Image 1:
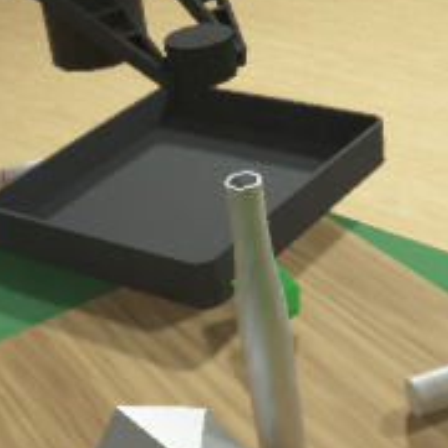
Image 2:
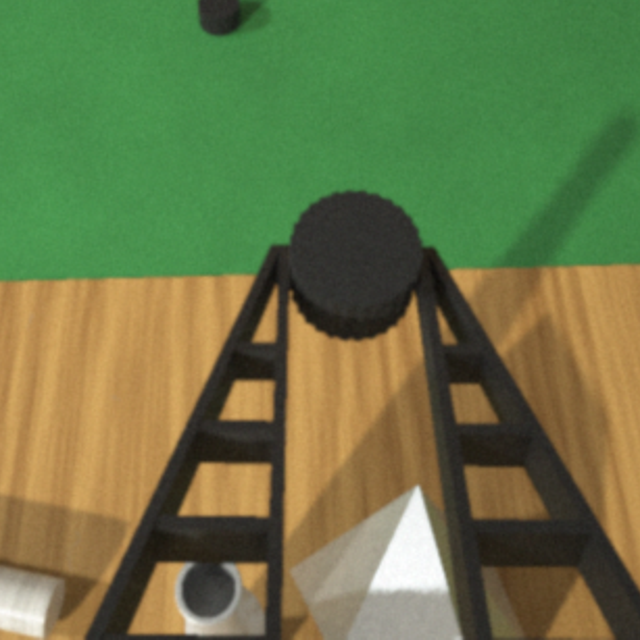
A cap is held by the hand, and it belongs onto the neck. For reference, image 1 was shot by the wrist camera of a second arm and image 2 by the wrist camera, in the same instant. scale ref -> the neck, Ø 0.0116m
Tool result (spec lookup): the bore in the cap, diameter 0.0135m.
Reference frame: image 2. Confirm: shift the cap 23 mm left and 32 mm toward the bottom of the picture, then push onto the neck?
Yes. It's already straight, so go ahead.
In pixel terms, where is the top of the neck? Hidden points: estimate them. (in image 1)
[243, 180]
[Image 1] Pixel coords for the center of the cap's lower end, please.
[203, 75]
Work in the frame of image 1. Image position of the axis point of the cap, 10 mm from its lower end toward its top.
[198, 40]
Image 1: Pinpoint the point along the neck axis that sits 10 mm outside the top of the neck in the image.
[239, 152]
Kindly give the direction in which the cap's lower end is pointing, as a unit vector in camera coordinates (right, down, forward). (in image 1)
[0.02, 0.80, 0.59]
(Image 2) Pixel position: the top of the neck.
[208, 587]
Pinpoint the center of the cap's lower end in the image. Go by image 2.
[351, 283]
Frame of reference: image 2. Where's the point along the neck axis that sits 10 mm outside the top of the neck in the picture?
[204, 577]
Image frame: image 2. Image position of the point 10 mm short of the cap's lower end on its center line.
[355, 250]
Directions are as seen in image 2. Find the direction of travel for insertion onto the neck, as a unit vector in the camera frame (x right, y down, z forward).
[-0.01, 0.57, 0.82]
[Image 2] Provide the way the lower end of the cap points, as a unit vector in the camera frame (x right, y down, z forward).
[-0.01, 0.57, 0.82]
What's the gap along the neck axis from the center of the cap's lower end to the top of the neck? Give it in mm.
52 mm
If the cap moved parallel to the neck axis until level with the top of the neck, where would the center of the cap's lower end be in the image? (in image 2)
[335, 405]
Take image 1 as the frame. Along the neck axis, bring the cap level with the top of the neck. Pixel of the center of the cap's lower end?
[228, 245]
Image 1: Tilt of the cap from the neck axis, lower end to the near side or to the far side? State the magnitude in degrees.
0 degrees
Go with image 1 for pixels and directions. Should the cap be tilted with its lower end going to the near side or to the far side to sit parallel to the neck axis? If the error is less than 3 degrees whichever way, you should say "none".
none
